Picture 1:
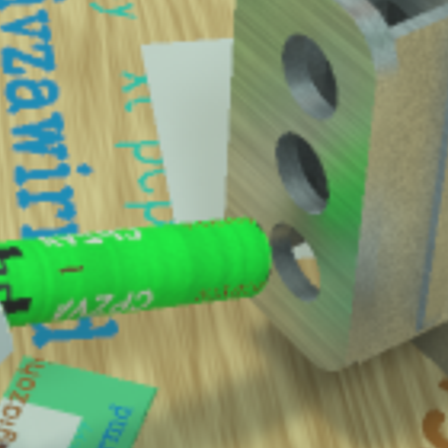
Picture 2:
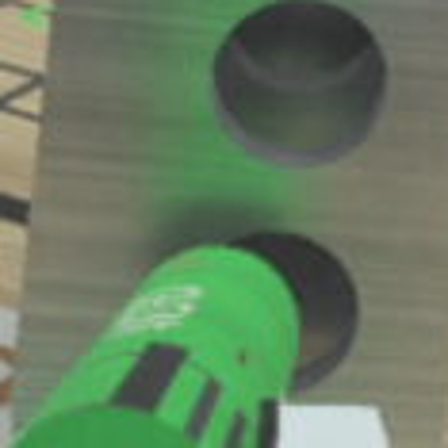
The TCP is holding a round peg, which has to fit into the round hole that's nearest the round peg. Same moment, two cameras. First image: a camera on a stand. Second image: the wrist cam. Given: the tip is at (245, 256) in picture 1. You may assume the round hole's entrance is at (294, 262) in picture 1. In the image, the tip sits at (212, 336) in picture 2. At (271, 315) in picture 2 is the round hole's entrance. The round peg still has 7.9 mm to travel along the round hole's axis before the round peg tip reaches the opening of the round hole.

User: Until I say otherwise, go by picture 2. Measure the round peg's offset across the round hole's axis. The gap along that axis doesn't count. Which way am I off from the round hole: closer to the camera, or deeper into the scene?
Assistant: Closer to the camera.

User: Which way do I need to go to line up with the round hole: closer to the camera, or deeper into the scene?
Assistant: Deeper into the scene.

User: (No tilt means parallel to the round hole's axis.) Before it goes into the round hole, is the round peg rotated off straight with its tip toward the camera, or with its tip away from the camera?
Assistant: It's rotated with its tip away from the camera.

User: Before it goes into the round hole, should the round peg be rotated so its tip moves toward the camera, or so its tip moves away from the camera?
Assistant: It should be rotated so its tip moves toward the camera.

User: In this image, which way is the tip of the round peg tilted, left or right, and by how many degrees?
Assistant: Right, 3 degrees

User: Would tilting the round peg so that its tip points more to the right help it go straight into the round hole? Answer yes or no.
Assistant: no
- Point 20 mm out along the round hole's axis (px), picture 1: (209, 301)
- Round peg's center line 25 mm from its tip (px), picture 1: (140, 268)
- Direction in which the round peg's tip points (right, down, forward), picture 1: [0.85, -0.10, 0.52]
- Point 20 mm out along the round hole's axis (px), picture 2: (262, 425)
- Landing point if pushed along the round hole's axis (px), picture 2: (217, 296)
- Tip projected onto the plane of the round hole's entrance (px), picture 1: (279, 241)

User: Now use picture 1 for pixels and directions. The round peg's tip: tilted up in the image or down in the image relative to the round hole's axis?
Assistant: Down
